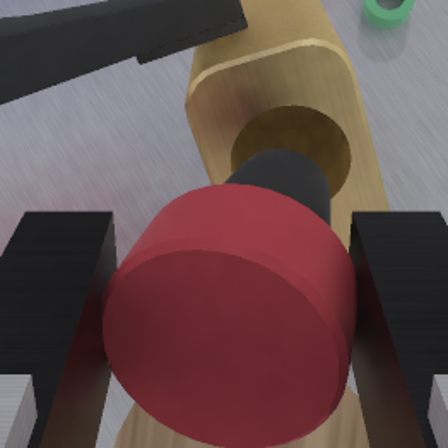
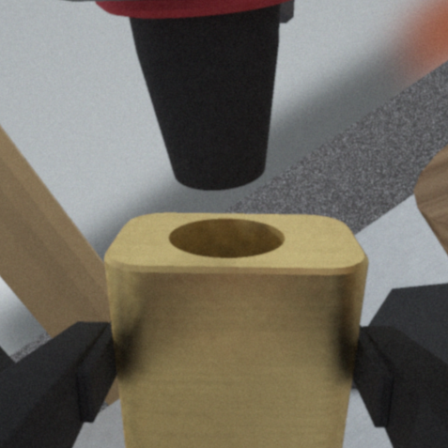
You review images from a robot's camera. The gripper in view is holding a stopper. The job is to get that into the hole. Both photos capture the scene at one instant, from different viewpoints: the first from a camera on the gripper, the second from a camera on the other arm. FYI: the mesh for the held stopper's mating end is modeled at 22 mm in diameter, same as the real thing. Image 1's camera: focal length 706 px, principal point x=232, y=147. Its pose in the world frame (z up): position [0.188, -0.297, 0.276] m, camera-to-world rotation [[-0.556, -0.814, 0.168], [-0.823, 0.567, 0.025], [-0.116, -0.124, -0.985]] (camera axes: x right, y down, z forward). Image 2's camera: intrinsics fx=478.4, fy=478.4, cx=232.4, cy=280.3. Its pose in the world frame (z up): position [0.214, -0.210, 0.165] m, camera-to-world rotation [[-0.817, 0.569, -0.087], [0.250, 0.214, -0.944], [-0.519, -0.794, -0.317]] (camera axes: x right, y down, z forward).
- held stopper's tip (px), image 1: x=281, y=192
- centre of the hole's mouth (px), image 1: x=290, y=161
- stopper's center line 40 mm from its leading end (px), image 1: x=221, y=342
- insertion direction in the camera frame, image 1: [0.00, -0.41, 0.91]
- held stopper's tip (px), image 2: x=219, y=168
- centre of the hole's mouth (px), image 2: x=226, y=236
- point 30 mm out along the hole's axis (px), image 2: x=227, y=69
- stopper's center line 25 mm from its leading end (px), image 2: x=204, y=12
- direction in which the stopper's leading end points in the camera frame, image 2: [0.07, 0.78, 0.62]
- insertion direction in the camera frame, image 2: [-0.01, 0.91, 0.42]
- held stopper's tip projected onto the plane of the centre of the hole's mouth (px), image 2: x=219, y=240
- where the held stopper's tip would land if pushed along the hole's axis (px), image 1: x=277, y=158

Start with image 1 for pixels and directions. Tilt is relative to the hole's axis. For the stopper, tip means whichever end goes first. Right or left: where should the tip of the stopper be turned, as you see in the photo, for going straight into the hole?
left

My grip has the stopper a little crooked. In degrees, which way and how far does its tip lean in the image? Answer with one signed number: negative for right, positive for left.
-14°

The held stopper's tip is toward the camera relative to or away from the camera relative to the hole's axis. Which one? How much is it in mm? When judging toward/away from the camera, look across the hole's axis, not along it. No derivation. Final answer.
toward, 1 mm

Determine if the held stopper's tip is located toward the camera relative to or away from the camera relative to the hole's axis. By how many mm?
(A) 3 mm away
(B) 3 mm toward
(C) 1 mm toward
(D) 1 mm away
C

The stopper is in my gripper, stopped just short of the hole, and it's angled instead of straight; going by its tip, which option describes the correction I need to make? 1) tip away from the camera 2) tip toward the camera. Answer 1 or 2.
2

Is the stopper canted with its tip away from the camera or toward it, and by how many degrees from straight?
Tip away from the camera, 3°

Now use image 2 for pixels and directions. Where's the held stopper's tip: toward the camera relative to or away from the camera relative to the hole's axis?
toward

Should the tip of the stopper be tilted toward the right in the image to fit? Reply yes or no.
no

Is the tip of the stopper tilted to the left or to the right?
The tip is tilted to the right.
